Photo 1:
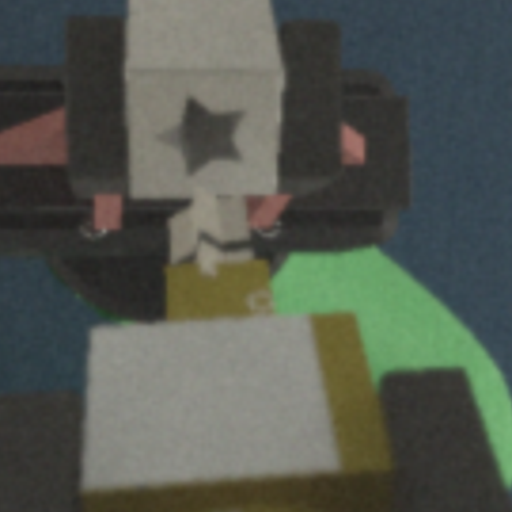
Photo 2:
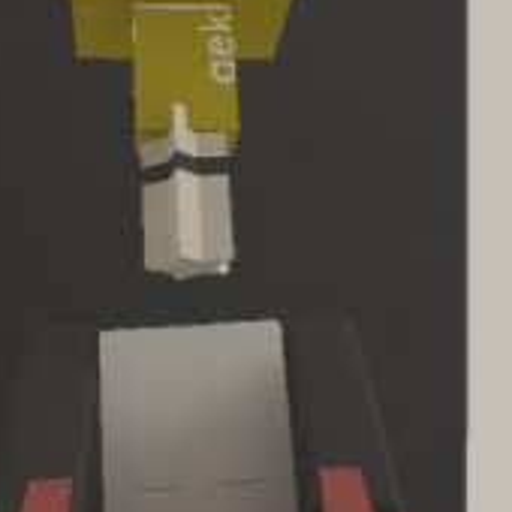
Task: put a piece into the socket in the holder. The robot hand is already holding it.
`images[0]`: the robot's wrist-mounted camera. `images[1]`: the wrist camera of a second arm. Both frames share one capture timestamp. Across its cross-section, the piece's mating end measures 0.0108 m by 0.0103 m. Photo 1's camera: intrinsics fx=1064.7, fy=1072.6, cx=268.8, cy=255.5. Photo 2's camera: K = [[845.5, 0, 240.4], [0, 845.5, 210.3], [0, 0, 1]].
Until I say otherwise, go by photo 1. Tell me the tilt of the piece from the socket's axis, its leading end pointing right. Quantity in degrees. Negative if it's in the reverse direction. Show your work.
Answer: Leading end at [210, 215]
50 mm back along its center line: [237, 492]
If it were straight, that would be at [230, 505]
The difference has a component of 8.1 px right
At about 9.97 px/mm, that's 8.1 / 9.97 = 0.8 mm
Its back end leans asin(0.8 / 50) = 1° that way, so its leading end points left
So: -1
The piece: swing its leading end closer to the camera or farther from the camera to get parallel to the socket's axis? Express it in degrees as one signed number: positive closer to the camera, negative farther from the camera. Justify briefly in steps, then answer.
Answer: Leading end at [210, 215]
50 mm back along its center line: [237, 492]
If it were straight, that would be at [230, 505]
The difference has a component of 12.3 px closer to the camera
At about 6.53 px/mm, that's 12.3 / 6.53 = 1.9 mm
Its back end leans asin(1.9 / 50) = 2° that way, so its leading end points farther from the camera
So: 2
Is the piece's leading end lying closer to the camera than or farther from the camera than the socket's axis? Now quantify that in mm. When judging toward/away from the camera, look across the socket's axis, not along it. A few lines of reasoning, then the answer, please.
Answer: Photo 1: leading end at [210, 215], socket at [204, 136]
Photo 2: leading end at [192, 268], socket at [188, 339]
Let g be the gap along the axis, d the offset away from photo 1's camera, and s the offset to the right in photo 1
s ≈ 0.2 mm
In photo 1 it looks 10.8 mm out along the axis: 0.52 g + 0.85 d = 10.8
In photo 2 it looks 8.4 mm out along the axis: 0.99 g + 0.16 d - 0.02 s = 8.4
Solving: g = 7.1 mm, d = 8.3 mm
So: farther, 8.3 mm
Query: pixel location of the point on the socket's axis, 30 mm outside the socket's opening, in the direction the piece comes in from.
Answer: [213, 272]
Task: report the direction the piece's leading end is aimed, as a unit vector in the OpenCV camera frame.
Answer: [-0.10, -0.58, 0.81]
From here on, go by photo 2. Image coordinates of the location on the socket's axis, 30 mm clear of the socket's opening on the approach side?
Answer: [175, 122]
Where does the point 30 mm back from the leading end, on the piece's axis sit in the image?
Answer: [181, 50]
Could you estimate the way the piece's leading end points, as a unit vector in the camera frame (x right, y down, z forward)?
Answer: [0.07, 0.94, -0.34]
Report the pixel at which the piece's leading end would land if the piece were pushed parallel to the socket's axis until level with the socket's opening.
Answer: [196, 327]
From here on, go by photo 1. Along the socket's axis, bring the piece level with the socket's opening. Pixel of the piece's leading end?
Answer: [208, 186]
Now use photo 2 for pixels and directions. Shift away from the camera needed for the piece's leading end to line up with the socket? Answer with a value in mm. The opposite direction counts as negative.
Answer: 8.2
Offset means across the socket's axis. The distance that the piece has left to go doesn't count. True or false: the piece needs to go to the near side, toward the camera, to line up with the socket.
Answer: False
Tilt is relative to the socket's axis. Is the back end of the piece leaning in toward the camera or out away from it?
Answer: away
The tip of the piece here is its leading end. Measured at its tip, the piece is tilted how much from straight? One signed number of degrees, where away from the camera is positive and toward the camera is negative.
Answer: -2°
